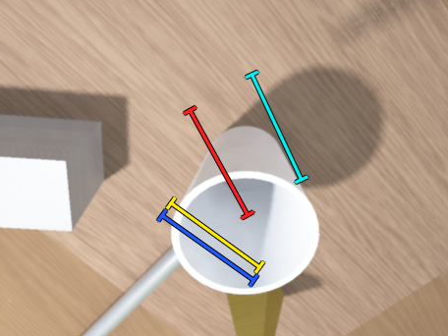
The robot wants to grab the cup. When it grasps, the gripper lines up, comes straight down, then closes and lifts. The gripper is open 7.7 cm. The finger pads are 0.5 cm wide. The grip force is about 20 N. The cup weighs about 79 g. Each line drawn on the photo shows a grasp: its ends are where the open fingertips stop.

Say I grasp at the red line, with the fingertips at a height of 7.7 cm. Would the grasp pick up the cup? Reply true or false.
true
